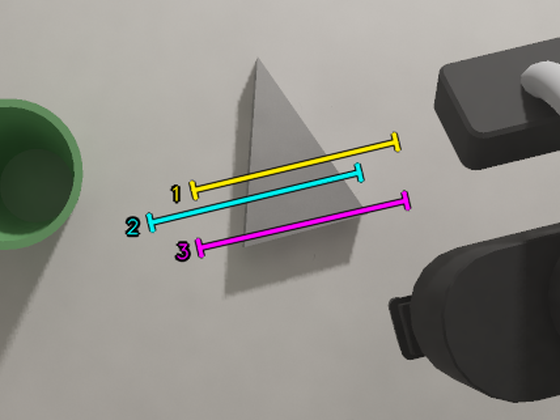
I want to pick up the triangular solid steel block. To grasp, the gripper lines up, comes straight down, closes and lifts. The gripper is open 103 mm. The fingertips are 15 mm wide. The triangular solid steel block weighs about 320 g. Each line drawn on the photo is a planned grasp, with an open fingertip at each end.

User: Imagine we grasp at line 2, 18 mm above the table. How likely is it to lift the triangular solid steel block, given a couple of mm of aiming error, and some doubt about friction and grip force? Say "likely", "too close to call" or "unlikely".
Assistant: unlikely
